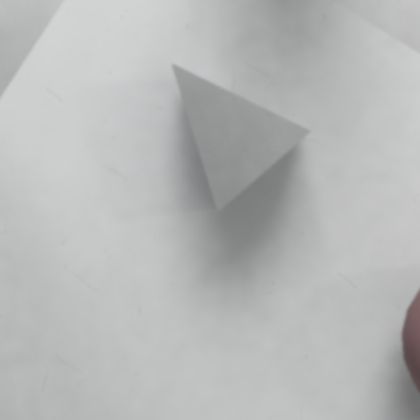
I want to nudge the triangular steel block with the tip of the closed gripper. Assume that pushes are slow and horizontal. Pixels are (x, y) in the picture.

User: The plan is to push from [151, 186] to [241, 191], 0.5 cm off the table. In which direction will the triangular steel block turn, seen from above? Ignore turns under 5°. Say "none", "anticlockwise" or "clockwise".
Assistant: anticlockwise
